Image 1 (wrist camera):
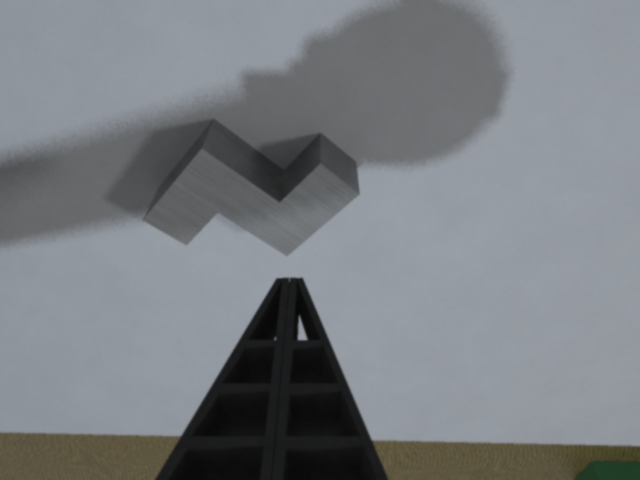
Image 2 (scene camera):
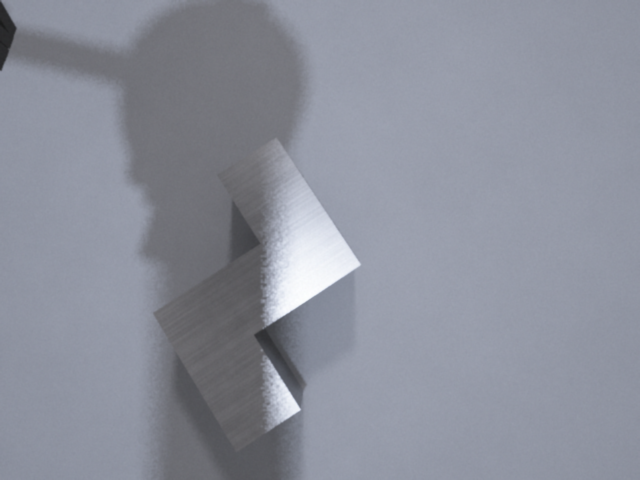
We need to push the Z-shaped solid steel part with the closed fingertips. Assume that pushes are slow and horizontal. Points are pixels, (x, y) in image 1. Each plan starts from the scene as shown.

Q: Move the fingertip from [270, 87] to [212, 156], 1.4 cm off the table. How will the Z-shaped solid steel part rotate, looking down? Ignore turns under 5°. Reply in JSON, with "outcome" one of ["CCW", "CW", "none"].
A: {"outcome": "CCW"}

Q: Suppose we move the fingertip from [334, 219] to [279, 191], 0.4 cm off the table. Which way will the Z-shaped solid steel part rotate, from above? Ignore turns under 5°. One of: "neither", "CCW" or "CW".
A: neither

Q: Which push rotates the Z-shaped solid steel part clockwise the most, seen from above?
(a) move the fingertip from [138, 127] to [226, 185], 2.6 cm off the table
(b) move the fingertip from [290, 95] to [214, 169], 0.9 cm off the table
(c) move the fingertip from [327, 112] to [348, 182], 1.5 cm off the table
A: (c)

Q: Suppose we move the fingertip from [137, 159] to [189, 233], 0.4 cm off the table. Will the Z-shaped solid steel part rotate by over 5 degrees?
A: Yes

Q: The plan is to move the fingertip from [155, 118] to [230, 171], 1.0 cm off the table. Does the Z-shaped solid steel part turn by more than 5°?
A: No.

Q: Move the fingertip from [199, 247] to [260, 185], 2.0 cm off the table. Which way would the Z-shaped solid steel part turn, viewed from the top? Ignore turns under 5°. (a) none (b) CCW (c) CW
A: a

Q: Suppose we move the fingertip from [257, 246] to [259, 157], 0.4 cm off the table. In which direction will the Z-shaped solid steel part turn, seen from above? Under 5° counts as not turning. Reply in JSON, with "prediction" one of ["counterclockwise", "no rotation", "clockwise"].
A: {"prediction": "counterclockwise"}

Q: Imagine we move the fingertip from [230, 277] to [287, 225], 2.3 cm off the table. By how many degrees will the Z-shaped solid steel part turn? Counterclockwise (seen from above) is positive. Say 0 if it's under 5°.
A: 23

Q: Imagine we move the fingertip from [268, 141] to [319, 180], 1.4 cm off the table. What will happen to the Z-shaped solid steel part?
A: It slides, and turns clockwise by about 25° (seen from above).

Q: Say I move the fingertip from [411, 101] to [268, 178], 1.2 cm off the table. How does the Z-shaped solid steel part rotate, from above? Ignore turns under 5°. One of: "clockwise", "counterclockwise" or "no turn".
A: no turn
